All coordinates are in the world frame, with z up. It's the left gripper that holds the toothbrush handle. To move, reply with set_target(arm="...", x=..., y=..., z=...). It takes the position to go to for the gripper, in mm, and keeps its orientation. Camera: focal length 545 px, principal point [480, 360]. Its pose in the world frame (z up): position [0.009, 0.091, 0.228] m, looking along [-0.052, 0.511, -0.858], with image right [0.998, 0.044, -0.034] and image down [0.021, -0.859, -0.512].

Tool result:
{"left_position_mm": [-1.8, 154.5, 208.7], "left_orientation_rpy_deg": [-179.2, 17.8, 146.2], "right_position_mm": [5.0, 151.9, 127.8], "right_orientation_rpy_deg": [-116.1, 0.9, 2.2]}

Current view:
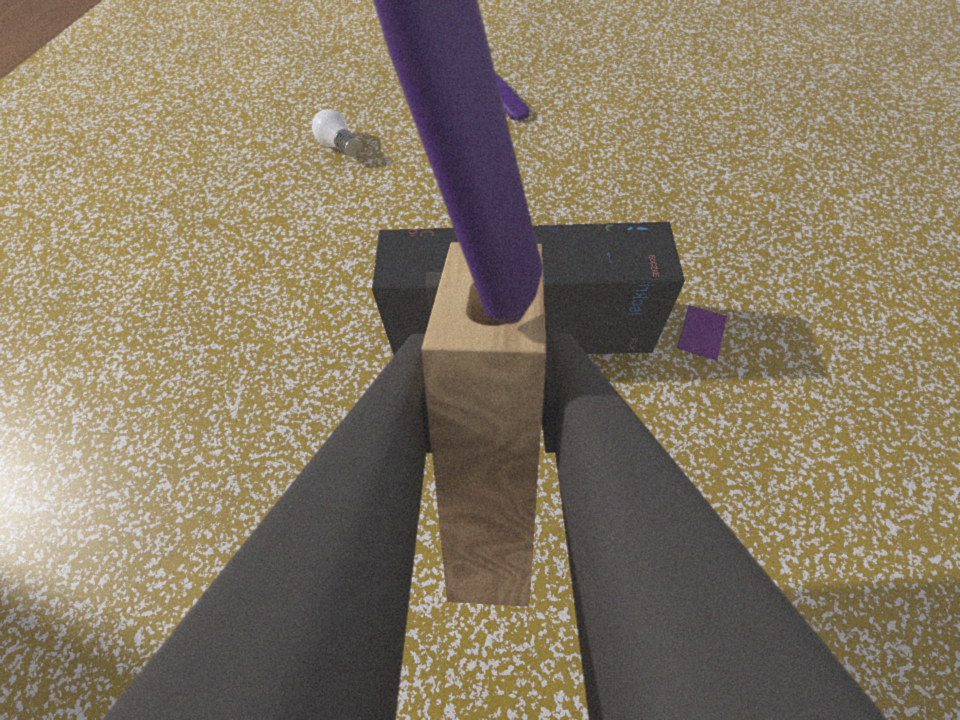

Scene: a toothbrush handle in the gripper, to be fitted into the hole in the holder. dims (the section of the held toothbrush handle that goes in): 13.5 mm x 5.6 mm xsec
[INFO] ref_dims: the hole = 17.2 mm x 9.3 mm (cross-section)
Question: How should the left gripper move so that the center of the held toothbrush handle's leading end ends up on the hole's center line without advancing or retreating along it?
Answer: set_target(arm="left", x=-6.0, y=161.1, z=205.9)
